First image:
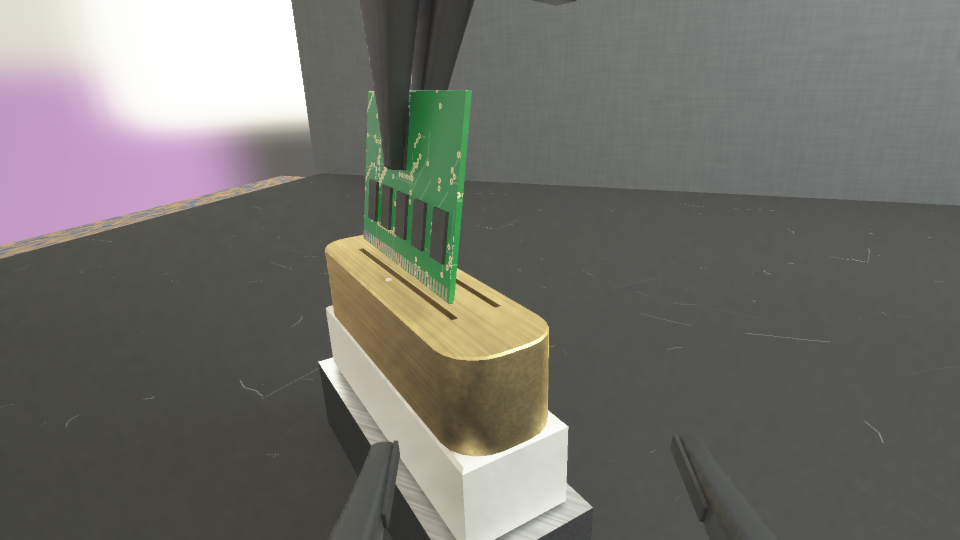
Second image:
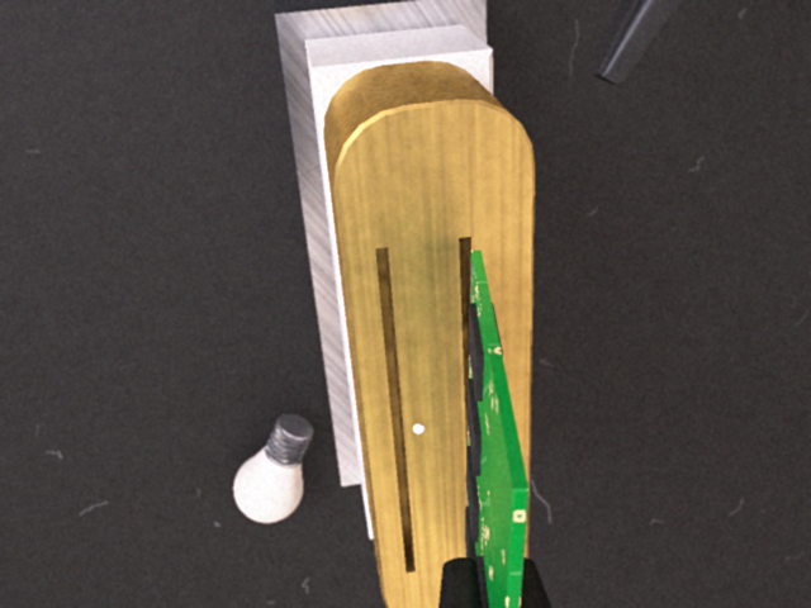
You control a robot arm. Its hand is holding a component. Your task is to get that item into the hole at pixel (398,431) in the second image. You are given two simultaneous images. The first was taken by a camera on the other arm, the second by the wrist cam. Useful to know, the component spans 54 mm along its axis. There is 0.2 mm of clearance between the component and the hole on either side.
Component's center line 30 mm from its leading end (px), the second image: [487, 562]
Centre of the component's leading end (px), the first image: [400, 265]
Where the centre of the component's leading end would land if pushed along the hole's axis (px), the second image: [466, 420]
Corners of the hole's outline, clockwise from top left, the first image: [392, 243], [397, 242], [498, 304], [492, 306]
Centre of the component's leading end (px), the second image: [471, 434]
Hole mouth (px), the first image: [437, 268]
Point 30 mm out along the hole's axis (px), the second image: [426, 552]

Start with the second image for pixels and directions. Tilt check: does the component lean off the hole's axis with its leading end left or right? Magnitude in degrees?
Right, 9 deg
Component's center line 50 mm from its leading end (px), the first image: [408, 106]
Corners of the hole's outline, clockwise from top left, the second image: [375, 255], [388, 253], [415, 567], [405, 569]
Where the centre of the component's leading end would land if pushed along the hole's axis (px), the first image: [401, 277]

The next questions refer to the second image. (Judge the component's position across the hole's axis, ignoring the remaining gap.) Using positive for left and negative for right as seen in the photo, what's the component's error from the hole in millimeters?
-13.0 mm

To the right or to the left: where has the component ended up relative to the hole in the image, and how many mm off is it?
To the right, 13.0 mm

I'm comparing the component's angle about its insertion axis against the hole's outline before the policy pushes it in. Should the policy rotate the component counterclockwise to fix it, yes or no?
Yes.

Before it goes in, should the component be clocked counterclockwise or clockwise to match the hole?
counterclockwise

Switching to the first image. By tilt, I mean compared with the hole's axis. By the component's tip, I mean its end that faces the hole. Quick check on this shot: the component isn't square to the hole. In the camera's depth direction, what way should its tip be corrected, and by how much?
Away from the camera, 4°

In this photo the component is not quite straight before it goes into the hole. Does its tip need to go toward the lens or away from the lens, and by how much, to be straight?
Away from the lens, 4°

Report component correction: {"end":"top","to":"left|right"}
{"end":"top","to":"left"}

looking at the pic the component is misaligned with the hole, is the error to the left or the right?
to the left
